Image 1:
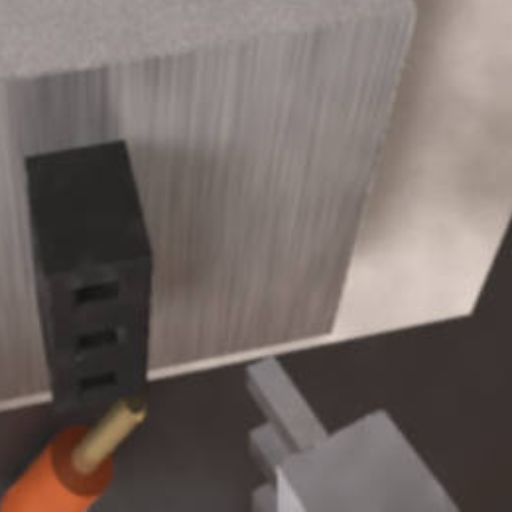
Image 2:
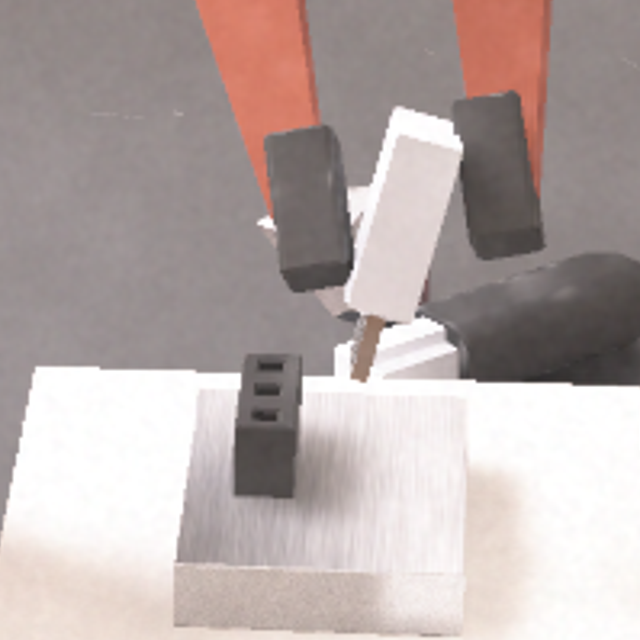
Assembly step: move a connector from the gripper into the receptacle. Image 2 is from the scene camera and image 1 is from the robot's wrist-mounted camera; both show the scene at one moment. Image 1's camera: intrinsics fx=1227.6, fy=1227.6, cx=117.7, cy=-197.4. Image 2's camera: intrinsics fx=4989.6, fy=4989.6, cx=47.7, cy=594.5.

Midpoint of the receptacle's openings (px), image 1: (100, 343)
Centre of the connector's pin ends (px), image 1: (262, 435)
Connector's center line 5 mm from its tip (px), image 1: (295, 486)
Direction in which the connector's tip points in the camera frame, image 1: [-0.43, -0.40, 0.81]
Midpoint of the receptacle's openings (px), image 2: (269, 389)
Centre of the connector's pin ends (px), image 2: (357, 369)
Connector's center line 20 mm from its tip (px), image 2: (399, 228)
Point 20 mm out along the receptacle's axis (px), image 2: (271, 256)
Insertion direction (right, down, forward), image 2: [0.00, 0.89, 0.46]
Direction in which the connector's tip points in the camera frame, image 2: [-0.26, 0.94, 0.23]
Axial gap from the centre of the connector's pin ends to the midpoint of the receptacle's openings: 6.9 mm
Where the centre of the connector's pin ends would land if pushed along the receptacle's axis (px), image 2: (356, 415)
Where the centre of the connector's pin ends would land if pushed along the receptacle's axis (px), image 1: (239, 353)

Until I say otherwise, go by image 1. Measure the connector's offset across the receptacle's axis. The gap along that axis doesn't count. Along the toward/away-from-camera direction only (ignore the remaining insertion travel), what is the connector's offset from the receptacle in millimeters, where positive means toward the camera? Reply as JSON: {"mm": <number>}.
{"mm": -8.8}

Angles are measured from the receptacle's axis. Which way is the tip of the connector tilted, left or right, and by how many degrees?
Left, 16 degrees

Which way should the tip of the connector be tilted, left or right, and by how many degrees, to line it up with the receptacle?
Right, 16 degrees

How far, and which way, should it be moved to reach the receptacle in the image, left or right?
11.1 mm left

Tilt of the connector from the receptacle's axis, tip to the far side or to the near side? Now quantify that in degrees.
13° to the far side

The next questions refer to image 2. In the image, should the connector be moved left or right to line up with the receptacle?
Left

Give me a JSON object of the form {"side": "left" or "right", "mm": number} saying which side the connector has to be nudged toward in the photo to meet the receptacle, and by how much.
{"side": "left", "mm": 12.0}
